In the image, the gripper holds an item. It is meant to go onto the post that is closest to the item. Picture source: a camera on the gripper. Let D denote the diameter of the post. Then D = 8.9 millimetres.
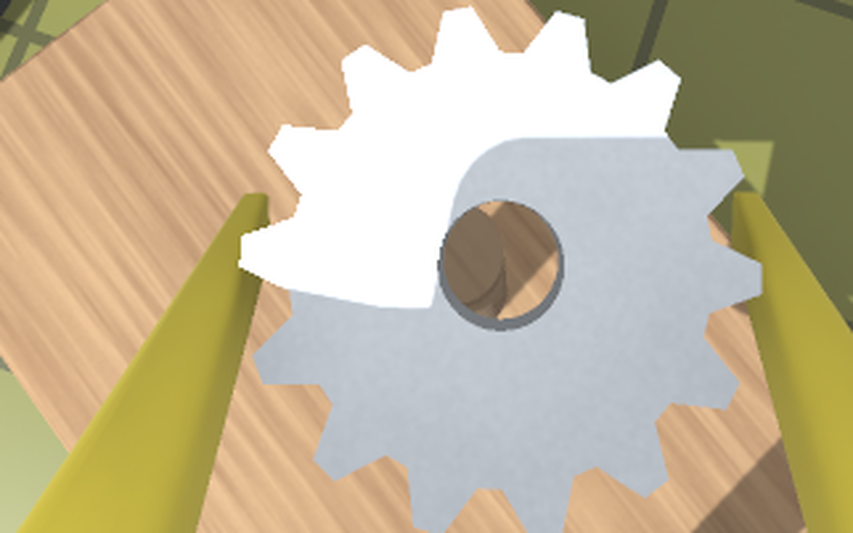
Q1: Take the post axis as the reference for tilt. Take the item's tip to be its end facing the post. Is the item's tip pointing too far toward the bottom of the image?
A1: No

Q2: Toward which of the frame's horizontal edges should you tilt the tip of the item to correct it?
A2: Toward the bottom edge

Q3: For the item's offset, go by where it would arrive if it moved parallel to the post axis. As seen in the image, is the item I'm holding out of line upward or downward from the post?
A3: downward

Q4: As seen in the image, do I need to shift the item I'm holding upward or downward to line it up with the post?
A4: upward

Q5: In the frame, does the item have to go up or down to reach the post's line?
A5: It has to go up in the frame.

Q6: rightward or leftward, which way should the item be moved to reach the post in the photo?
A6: leftward
